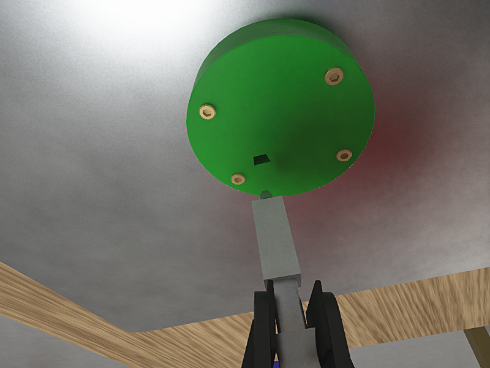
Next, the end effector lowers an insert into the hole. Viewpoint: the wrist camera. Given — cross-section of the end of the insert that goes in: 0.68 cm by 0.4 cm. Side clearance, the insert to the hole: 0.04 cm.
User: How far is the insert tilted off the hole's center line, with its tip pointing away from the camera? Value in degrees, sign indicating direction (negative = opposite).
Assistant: -3
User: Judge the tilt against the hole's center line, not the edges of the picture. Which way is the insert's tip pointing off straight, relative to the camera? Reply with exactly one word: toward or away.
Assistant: toward
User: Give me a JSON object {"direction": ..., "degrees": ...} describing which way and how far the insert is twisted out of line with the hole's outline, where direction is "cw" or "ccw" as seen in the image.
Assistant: {"direction": "cw", "degrees": 9}
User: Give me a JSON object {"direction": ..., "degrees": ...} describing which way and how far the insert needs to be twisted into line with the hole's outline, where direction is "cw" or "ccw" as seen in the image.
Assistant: {"direction": "ccw", "degrees": 9}
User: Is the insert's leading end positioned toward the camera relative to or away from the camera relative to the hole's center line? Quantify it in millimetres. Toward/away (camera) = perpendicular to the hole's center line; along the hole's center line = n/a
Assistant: Away, 4.2 mm
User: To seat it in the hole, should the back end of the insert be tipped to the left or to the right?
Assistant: left
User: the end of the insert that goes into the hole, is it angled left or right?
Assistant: left
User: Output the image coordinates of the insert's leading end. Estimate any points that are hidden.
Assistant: (264, 191)
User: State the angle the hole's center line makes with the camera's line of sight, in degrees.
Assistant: 39°
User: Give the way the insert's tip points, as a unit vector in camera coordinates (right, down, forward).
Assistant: [-0.11, -0.73, 0.68]
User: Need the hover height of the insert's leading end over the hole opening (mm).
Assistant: 16.0 mm
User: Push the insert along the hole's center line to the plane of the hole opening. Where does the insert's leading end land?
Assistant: (263, 166)
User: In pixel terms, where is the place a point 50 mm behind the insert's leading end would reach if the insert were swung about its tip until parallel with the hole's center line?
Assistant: (269, 308)
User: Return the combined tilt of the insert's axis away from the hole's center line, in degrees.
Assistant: 8°
